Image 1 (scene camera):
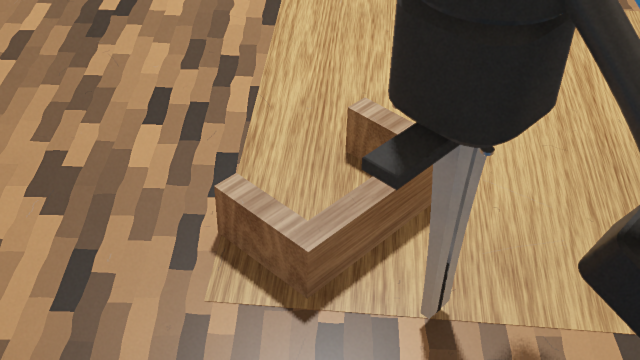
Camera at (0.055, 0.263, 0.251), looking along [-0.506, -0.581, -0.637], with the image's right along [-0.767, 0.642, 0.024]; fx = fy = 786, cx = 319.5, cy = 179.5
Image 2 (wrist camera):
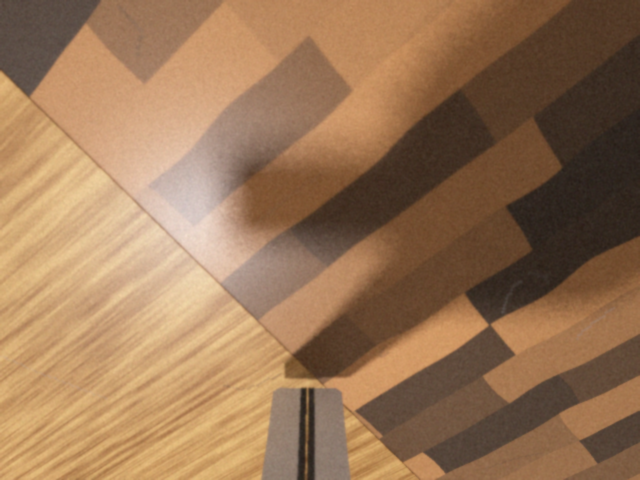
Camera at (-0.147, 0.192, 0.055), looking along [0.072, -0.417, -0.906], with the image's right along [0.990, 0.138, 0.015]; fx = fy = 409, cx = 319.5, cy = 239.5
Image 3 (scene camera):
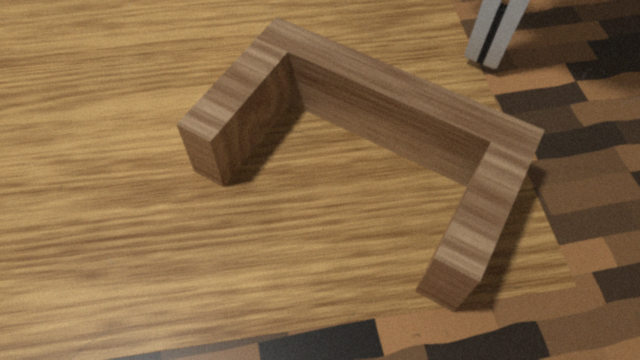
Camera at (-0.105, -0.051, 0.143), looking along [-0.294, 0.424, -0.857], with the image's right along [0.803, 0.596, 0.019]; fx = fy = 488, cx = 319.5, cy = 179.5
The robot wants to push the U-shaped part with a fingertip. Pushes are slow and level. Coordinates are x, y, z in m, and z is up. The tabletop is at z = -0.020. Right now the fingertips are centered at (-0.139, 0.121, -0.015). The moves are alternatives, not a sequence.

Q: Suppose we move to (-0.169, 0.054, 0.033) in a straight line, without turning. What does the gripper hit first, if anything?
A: Nothing

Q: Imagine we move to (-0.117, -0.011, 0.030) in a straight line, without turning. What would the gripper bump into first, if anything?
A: The U-shaped part

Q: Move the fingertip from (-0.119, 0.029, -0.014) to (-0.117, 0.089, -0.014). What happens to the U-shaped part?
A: It slides, and turns counterclockwise by about 25° (seen from above).

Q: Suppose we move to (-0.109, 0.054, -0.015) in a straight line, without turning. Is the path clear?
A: No

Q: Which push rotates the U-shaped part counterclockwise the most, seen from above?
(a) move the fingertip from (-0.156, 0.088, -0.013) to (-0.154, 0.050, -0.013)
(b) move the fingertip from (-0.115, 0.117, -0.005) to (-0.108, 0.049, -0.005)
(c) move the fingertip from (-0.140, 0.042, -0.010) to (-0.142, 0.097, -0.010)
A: (c)
